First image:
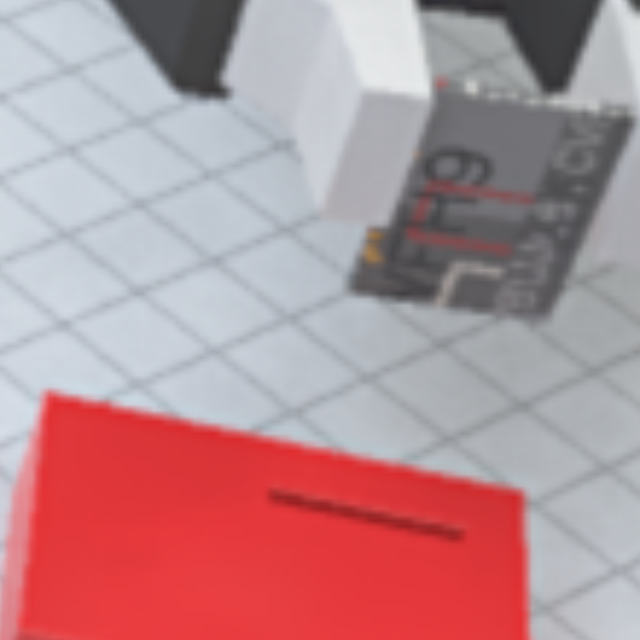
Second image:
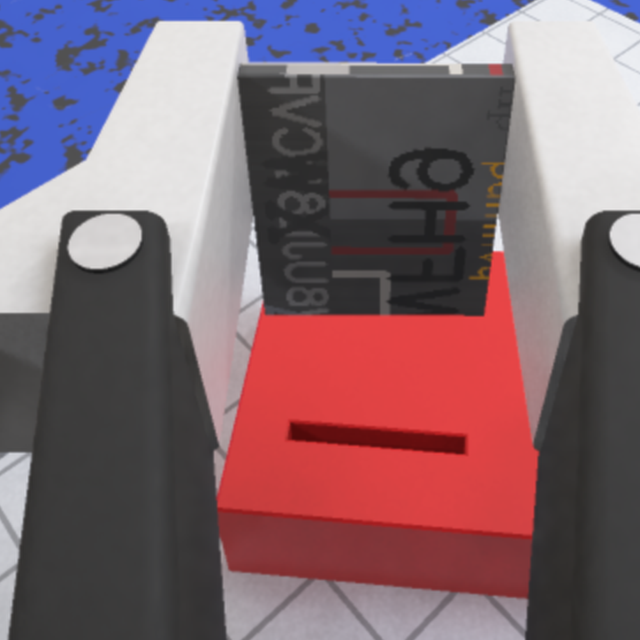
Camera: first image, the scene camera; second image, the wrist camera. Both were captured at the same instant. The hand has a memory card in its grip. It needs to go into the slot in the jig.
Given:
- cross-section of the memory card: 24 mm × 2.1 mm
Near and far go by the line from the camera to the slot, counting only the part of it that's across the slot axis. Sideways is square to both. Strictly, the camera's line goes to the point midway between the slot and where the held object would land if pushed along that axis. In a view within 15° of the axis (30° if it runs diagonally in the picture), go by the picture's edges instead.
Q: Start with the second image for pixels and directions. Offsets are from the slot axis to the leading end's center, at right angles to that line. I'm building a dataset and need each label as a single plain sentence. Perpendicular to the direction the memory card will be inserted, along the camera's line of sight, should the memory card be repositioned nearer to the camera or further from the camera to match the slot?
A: It should be repositioned further from the camera.

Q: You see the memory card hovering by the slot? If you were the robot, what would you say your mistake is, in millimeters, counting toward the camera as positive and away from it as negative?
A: +2.9 mm

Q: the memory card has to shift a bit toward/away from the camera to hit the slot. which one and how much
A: away, 2.9 mm

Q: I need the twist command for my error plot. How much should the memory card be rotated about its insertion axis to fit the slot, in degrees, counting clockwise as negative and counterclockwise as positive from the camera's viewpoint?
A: -5.0°

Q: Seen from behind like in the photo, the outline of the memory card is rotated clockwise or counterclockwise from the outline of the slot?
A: counterclockwise

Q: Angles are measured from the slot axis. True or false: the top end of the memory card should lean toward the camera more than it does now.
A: True

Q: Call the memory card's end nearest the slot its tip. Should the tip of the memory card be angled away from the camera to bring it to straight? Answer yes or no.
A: yes

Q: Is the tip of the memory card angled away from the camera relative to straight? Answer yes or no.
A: no
